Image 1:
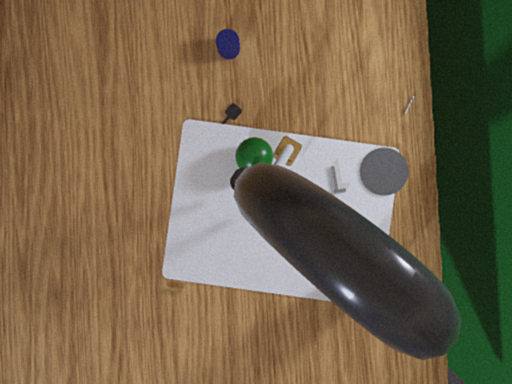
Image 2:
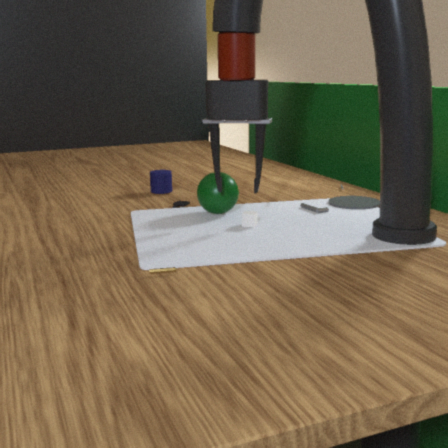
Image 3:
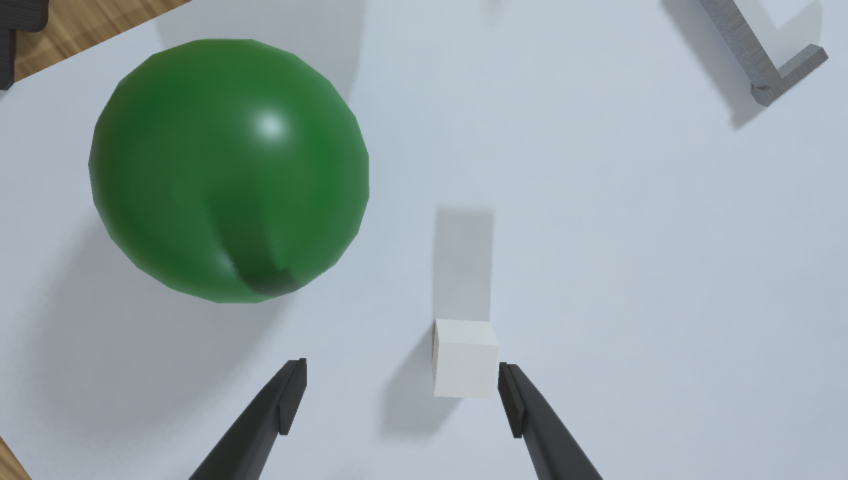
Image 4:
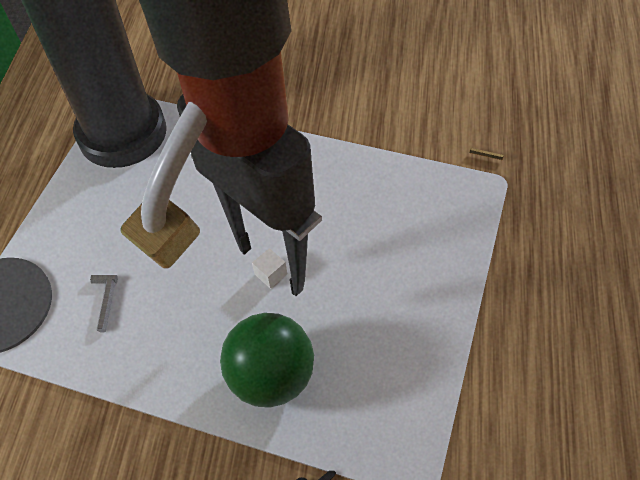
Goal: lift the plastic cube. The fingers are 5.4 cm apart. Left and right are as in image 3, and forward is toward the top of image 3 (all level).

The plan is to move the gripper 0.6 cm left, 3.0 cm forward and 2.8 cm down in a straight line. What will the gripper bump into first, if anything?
The ball
